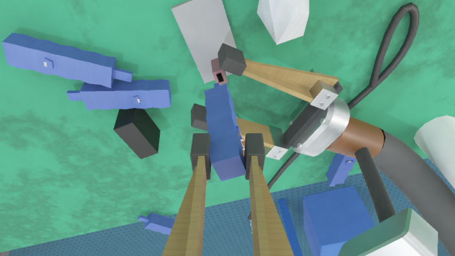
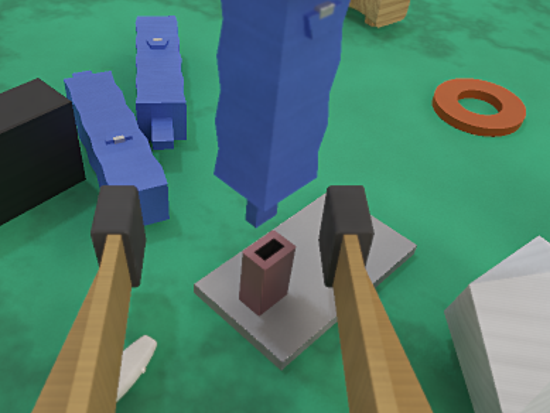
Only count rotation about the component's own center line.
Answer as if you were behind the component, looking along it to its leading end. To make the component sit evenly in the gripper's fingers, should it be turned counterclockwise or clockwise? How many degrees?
Clockwise, 17°
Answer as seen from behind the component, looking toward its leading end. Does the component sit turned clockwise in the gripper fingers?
No
